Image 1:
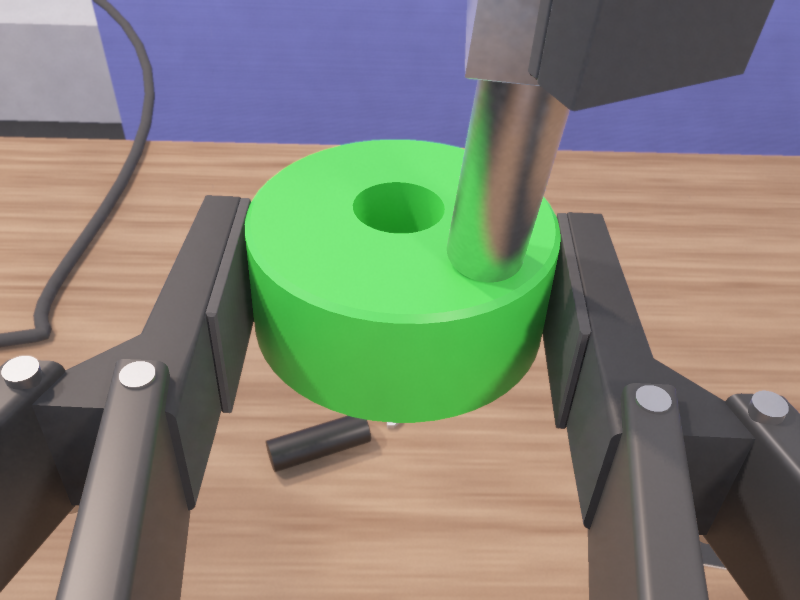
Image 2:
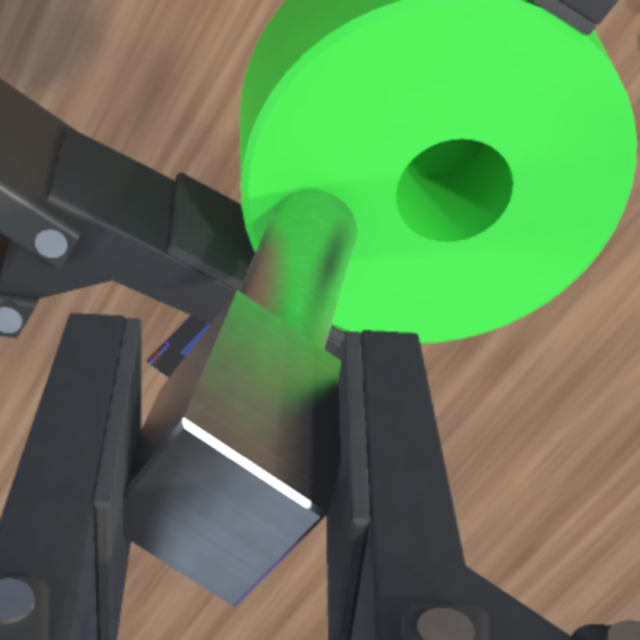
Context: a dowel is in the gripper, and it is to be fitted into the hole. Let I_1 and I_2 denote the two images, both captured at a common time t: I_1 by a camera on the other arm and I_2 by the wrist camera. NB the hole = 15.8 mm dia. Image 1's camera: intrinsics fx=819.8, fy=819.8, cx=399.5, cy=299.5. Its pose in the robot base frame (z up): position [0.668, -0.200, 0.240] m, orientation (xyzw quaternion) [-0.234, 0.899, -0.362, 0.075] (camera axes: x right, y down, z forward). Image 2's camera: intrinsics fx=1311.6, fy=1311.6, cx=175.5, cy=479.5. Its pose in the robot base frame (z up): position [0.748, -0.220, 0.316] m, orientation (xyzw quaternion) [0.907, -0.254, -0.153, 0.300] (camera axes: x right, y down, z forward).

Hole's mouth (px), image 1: (398, 206)
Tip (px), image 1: (485, 251)
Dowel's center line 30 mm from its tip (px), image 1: (522, 99)
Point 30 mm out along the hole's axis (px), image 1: (405, 36)
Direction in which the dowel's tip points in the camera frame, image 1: [-0.08, 0.60, 0.80]
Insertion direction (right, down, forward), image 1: [-0.04, 0.76, 0.64]
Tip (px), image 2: (312, 230)
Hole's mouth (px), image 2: (454, 191)
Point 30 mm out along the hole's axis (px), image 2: (487, 318)
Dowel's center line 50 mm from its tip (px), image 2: (239, 436)
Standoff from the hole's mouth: 1.5 mm
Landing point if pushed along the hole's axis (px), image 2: (312, 224)
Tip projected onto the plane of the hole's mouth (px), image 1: (484, 259)
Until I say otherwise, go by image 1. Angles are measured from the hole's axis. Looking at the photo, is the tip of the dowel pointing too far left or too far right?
It's pointing too far left.
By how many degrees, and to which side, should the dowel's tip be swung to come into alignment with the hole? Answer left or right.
3.4 degrees, right
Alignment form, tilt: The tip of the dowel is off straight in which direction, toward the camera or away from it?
The tip is off straight by 12.6° away from the camera.
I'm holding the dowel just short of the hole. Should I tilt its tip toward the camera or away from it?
Toward the camera.
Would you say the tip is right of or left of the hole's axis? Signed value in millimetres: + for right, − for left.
14.7
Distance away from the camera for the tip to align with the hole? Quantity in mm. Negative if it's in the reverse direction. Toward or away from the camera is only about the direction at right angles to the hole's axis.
13.0
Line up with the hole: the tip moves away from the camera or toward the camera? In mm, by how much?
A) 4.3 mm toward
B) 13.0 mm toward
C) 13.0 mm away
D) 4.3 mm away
C
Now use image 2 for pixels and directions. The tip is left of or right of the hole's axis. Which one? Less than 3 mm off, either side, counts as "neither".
Left
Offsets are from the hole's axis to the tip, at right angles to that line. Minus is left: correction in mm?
19.7 mm
